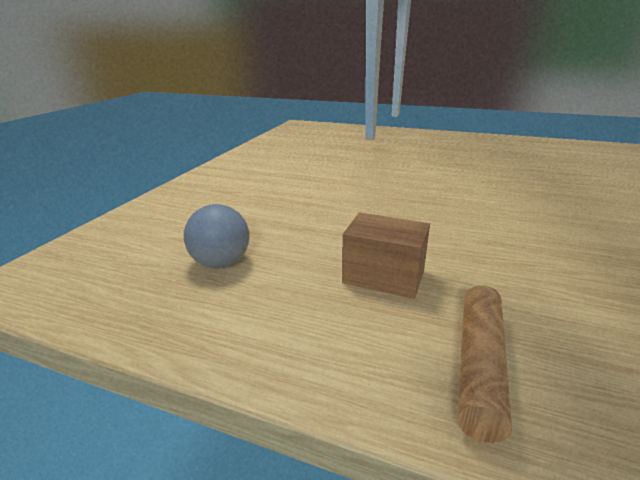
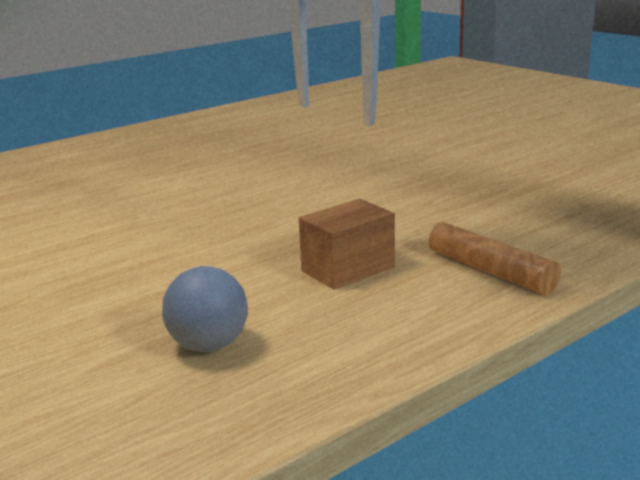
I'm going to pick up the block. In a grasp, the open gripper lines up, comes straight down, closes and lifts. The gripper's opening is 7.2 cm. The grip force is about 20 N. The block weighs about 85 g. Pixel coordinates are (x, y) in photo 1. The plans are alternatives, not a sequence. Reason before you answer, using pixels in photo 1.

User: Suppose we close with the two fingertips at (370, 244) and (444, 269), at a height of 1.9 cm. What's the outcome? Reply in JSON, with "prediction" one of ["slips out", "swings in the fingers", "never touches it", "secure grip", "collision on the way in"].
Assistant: Way in: a finger hits the block at (366, 214).
Answer: {"prediction": "collision on the way in"}

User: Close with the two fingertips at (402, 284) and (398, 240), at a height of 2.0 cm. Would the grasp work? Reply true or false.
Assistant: Way in: clear.
The fingers overlap it by 2.9 cm from their tips.
Width at the pads: 4.7 cm
Once gripped, the pads press on it about 15° from head-on.
Weight: about 85 g
Center of mass: (385, 253), 1.3 cm horizontally from the middle of where it's gripped
The pads can hold that.
Answer: true

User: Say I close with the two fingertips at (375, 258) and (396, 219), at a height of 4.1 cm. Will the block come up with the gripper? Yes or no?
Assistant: Way in: clear.
The fingers overlap it by 0.8 cm from their tips.
Width at the pads: 4.4 cm
Once gripped, the pads press on it head-on.
Weight: about 85 g
Center of mass: (385, 253), 0.2 cm horizontally from the middle of where it's gripped
The pads can hold that.
Answer: Yes

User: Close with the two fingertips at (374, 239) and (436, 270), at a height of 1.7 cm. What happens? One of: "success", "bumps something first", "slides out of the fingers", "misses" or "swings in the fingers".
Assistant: Way in: clear.
The fingers overlap it by 3.2 cm from their tips.
They meet a corner or a slope.
That's too steep for friction to hold.
Answer: slides out of the fingers

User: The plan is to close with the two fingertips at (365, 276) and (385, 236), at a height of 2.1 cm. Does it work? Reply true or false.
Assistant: Way in: clear.
The fingers overlap it by 2.8 cm from their tips.
Width at the pads: 4.4 cm
Once gripped, the pads press on it head-on.
Weight: about 85 g
Center of mass: (385, 253), 0.8 cm horizontally from the middle of where it's gripped
The pads can hold that.
Answer: true

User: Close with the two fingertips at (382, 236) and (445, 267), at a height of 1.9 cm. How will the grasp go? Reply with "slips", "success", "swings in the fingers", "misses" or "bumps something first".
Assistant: Way in: clear.
The fingers overlap it by 3.0 cm from their tips.
They meet a corner or a slope.
That's too steep for friction to hold.
Answer: slips

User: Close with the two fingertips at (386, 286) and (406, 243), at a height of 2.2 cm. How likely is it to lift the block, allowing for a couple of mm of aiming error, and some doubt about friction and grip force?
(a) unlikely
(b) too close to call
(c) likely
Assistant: Way in: clear.
The fingers overlap it by 2.7 cm from their tips.
Width at the pads: 4.5 cm
Once gripped, the pads press on it head-on.
Weight: about 85 g
Center of mass: (385, 253), 1.3 cm horizontally from the middle of where it's gripped
The pads can hold that.
Answer: c

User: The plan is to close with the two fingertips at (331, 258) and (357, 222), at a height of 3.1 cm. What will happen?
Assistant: Way in: clear.
Between the pads: nothing. They close 0.3 cm to the side of it.
Answer: The fingers miss it, and close on air.
